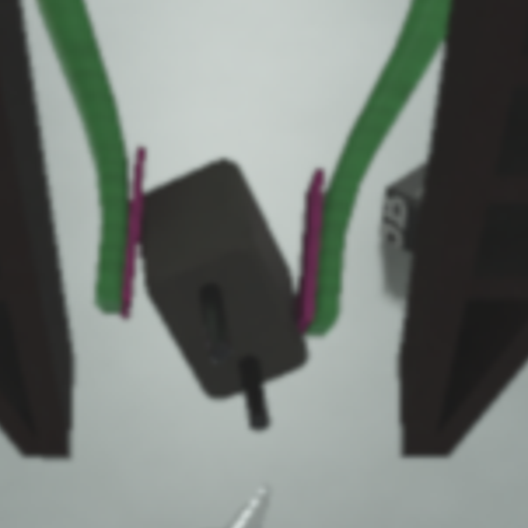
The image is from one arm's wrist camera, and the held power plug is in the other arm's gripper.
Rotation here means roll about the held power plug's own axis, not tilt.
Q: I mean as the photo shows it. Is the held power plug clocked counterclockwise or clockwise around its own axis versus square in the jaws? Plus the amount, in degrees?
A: 31° counterclockwise
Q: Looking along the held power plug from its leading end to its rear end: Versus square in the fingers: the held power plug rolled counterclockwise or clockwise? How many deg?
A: 31° counterclockwise
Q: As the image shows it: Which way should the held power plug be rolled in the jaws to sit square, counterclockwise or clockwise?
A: Clockwise
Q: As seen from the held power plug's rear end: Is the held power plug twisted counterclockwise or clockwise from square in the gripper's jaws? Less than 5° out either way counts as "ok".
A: Clockwise
